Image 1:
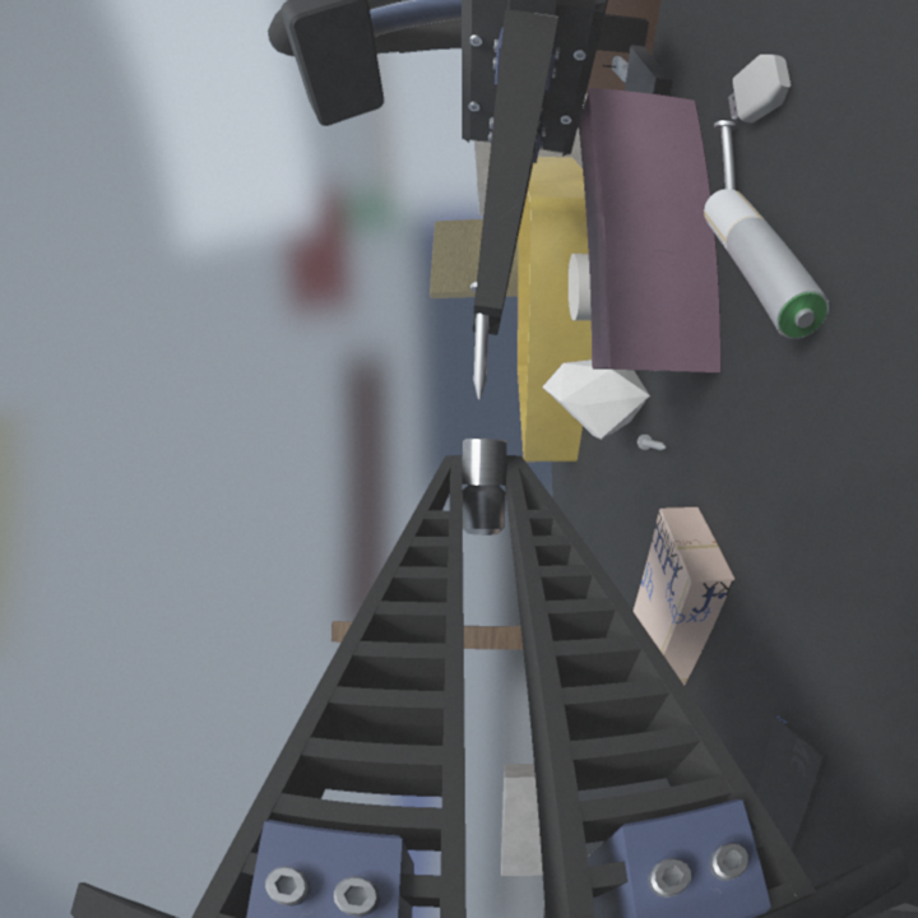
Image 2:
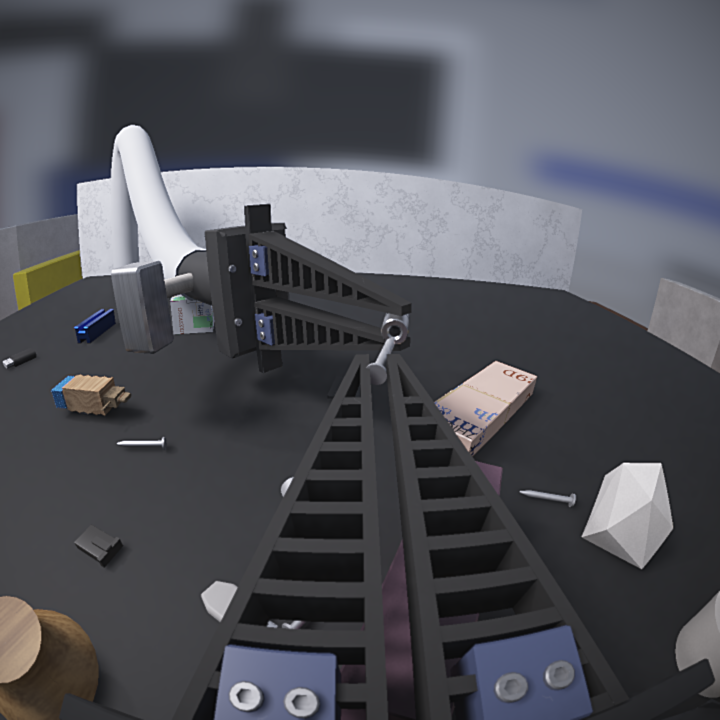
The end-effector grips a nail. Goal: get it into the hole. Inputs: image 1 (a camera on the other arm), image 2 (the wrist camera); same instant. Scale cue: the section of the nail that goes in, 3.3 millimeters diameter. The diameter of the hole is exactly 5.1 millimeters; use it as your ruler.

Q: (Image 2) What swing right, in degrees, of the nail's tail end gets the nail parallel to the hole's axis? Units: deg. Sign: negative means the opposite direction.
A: 6

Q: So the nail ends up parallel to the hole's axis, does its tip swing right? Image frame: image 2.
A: no

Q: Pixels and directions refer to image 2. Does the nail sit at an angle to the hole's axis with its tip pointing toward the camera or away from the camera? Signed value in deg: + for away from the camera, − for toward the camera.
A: -2

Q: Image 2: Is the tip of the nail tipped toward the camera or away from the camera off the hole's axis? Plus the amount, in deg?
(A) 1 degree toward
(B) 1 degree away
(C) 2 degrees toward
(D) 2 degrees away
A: C

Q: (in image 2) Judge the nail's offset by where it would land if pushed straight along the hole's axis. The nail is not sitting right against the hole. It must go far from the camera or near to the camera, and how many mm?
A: Far from the camera, by 1.8 mm.

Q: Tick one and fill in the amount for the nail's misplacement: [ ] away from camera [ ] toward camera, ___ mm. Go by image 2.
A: Toward camera, 1.8 mm

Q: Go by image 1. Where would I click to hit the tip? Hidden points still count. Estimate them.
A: (479,399)

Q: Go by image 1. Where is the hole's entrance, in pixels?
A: (485,440)

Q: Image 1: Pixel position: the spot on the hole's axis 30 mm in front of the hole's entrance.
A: (487,329)

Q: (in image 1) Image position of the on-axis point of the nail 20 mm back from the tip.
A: (482,324)

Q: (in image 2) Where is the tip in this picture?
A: (392,337)

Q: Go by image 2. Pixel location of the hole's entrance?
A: (394,332)

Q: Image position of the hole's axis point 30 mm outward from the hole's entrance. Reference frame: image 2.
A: (388,363)

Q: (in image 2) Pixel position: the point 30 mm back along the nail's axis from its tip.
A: (376,373)

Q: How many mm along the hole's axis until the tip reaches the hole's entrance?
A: 10.8 mm

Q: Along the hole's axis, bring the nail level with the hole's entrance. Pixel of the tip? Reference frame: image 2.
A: (394,328)

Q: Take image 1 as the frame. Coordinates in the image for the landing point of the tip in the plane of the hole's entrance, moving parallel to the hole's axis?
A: (478,440)
